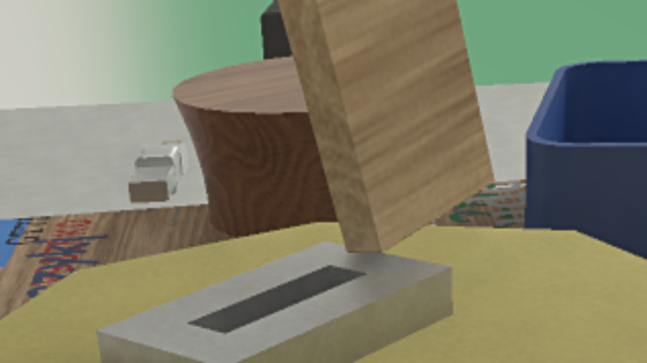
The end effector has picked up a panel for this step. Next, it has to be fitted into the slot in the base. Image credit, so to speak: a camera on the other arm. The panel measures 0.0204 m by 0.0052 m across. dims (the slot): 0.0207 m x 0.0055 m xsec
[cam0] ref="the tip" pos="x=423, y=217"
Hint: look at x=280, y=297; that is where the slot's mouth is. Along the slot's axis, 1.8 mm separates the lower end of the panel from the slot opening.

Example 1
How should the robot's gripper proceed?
Swing the panel's top 12° right, pivoting on its tip. Move the panel 15.5 mm left and 18.6 mm to the near side. Then push it straight in.
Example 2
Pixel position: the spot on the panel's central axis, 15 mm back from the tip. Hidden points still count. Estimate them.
x=389, y=79
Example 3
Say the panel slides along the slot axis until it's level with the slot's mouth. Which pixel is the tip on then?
x=423, y=233
